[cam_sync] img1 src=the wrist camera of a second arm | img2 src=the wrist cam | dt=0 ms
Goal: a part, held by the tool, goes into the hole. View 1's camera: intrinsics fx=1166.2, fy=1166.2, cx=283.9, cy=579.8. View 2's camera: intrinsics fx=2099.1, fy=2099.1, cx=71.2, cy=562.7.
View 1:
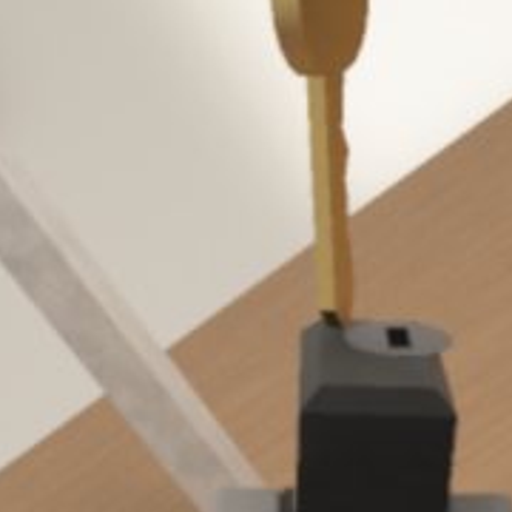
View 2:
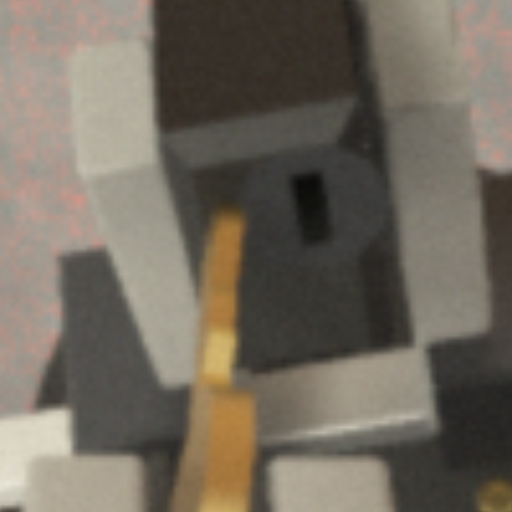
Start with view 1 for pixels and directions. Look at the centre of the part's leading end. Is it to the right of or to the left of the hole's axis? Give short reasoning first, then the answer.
Tip at (338, 325), hole at (398, 338)
Gap along the axis ≈ 0.7 mm
Pushed straight in, it lands at (338, 331)
Its miss has a component of 60.4 px to the left
Scale that way ≈ 8.2 px/mm
Offset = 60.4 / 8.2 = 7.4 mm
So: left
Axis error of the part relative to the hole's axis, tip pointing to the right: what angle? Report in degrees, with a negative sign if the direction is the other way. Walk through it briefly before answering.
Tip at (338, 325)
30 mm back along its center line: (326, 59)
If it were straight, that would be at (351, 58)
The difference has a component of 25.0 px to the left
At about 9.11 px/mm, that's 25.0 / 9.11 = 2.7 mm
Its tail end leans asin(2.7 / 30) = 5° that way, so its tip points to the right
So: 5
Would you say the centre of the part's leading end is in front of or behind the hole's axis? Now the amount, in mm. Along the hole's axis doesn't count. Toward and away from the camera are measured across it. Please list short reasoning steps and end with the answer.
View 1: tip at (338, 325), hole at (398, 338)
View 2: tip at (225, 211), hole at (311, 209)
Let g be the gap along the axis, d the offset away from view 1's camera, and s the offset to the right in view 1
s ≈ -7.4 mm
In view 1 it looks 1.1 mm out along the axis: 0.95 g + 0.31 d + 0.01 s = 1.1
In view 2 it looks -0.8 mm out along the axis: 0.61 g - 0.79 d + 0.01 s = -0.8
Solving: g = 0.7 mm, d = 1.5 mm
So: behind, 1.5 mm
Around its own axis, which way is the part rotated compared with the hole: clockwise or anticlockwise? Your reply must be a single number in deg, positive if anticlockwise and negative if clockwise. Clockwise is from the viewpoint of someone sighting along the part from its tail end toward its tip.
-22
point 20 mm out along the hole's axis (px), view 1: (411, 166)
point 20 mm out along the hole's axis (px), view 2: (330, 361)
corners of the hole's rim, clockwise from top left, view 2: (288, 175), (321, 169), (334, 241), (302, 247)
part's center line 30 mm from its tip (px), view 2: (207, 453)
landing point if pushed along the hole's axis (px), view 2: (225, 205)
